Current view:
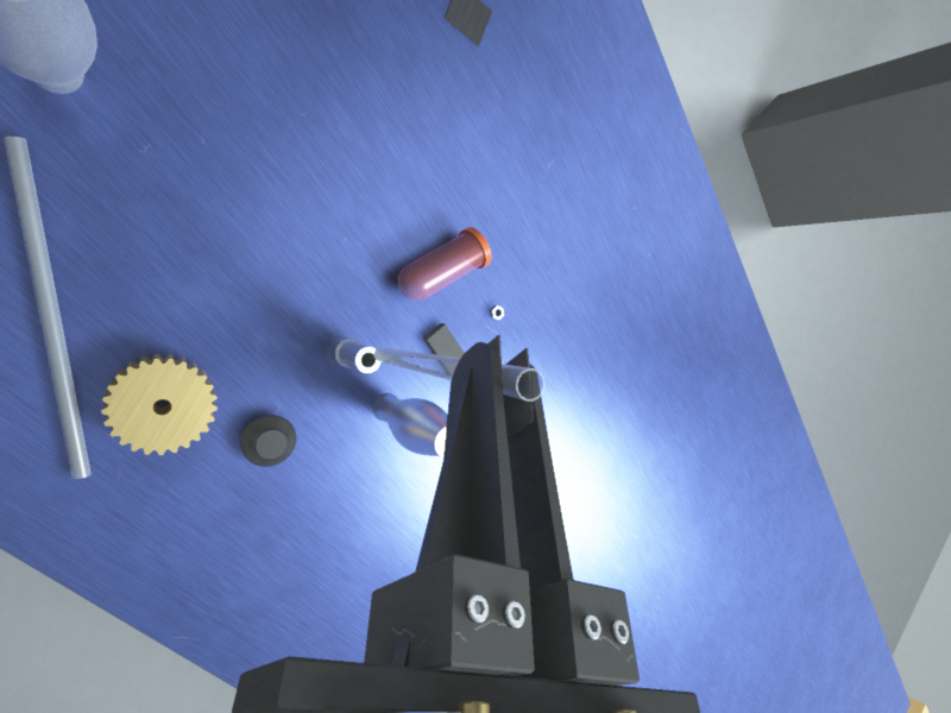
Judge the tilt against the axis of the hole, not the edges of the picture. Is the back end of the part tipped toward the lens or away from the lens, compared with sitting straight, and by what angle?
Toward the lens, 10°
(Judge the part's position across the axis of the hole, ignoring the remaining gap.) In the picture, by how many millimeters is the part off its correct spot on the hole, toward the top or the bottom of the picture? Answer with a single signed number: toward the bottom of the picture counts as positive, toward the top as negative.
-5.3 mm
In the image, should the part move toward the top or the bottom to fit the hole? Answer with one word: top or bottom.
bottom
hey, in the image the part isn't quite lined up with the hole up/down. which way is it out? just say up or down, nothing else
up
